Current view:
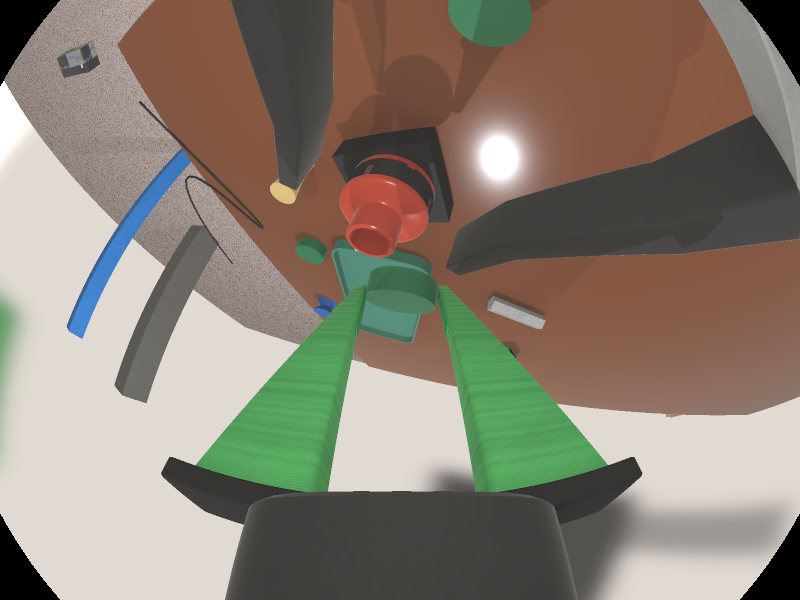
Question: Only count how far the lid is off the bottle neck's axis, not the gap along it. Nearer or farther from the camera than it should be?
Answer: nearer
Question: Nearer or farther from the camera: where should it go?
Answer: farther
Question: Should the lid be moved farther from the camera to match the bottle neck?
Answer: Yes
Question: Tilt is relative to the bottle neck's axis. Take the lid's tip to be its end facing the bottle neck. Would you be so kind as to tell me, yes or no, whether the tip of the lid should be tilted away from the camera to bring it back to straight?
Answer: Yes
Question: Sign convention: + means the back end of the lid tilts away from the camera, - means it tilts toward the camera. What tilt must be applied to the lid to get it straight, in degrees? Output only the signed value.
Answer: -6
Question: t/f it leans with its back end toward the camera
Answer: false
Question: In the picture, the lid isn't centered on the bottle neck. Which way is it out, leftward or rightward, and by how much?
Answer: Rightward, 23.2 mm
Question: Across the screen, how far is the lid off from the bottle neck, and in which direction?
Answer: 23.2 mm to the right
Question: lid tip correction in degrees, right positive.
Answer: 7
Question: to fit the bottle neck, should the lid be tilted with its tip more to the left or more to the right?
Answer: right
